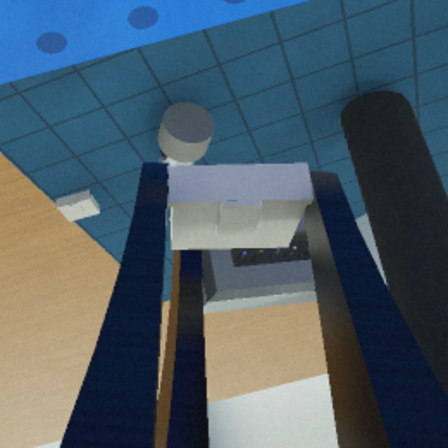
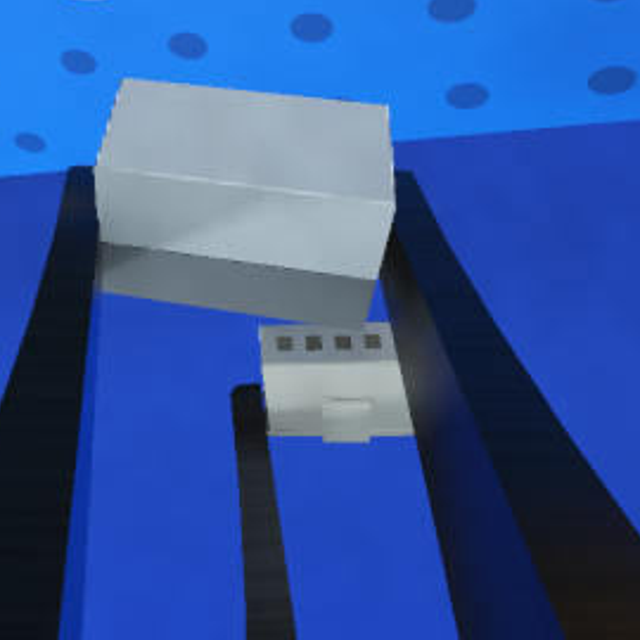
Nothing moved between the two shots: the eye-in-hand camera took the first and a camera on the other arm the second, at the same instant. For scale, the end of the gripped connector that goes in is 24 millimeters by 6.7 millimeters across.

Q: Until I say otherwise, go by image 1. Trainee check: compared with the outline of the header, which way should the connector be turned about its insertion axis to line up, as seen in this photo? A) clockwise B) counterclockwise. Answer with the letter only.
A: B
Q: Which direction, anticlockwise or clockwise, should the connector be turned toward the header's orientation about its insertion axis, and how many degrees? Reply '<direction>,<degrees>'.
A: anticlockwise,7
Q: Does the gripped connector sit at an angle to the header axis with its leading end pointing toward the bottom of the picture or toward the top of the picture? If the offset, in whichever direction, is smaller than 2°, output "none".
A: down
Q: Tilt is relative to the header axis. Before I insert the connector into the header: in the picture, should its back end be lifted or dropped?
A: Dropped
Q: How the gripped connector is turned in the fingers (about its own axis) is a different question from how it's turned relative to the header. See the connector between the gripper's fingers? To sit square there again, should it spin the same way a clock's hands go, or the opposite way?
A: It should spin the same way as a clock's hands, by 5°.
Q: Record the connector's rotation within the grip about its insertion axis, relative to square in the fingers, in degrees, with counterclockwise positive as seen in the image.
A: +5°
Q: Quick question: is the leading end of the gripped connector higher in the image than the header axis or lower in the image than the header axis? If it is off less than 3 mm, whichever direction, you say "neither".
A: neither
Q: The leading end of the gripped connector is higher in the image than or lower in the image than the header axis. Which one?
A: lower
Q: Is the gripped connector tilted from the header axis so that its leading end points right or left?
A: right
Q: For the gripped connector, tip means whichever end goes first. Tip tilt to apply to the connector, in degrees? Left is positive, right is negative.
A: +8°
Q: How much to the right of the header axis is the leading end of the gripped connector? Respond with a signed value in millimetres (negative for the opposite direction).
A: -16.4
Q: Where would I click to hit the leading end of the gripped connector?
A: [227, 233]
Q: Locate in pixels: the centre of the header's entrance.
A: [280, 247]
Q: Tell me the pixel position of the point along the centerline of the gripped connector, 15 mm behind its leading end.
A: [234, 202]
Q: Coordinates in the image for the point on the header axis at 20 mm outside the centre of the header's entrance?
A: [310, 217]
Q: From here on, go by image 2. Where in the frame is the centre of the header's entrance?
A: [235, 260]
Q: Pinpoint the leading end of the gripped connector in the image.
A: [342, 342]
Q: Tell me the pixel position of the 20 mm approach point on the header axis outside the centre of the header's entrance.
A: [227, 342]
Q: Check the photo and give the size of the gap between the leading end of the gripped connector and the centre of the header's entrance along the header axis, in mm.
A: 15.0
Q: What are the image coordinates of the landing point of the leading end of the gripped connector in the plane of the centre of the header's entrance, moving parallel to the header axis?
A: [357, 278]
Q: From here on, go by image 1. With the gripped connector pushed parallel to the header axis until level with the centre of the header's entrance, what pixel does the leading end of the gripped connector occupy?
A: [212, 254]
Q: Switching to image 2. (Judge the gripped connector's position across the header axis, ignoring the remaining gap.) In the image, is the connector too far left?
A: No
